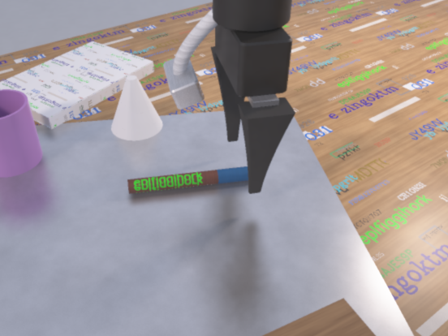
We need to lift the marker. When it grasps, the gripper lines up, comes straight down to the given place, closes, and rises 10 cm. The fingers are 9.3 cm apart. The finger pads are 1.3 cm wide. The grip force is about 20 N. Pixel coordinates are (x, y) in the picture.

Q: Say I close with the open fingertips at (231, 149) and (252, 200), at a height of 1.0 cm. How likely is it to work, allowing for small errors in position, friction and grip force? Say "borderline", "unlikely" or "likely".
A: borderline
